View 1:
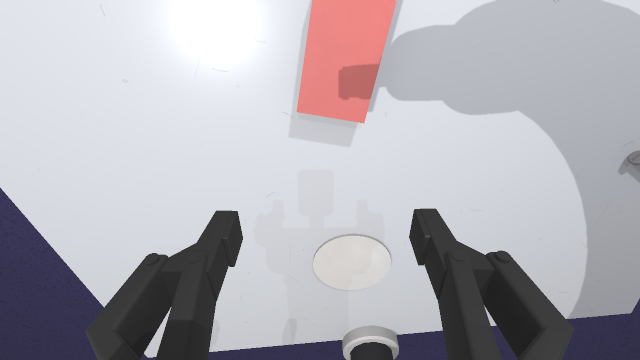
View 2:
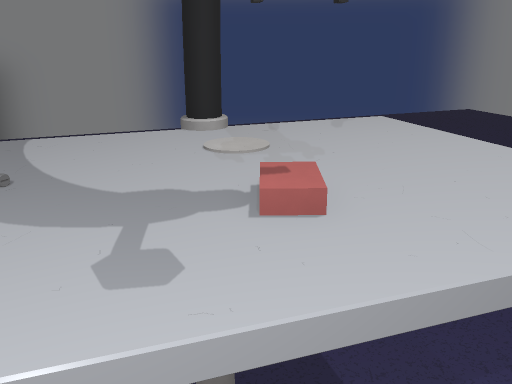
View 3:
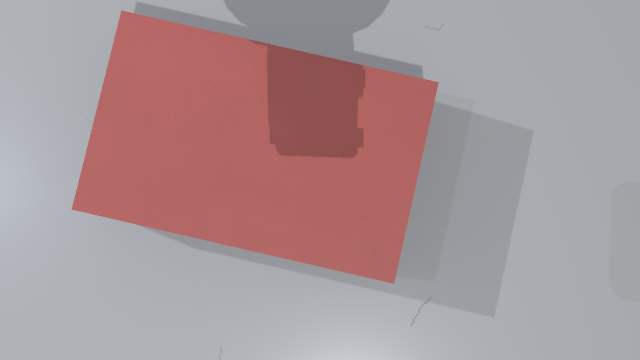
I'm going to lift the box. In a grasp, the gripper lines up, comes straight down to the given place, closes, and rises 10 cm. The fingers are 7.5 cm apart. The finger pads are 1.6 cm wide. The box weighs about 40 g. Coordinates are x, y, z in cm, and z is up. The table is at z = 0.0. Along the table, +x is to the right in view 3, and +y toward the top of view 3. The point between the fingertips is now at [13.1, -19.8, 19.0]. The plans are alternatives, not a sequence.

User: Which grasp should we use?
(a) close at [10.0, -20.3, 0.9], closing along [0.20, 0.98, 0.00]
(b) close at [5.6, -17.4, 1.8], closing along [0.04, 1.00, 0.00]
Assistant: (b)
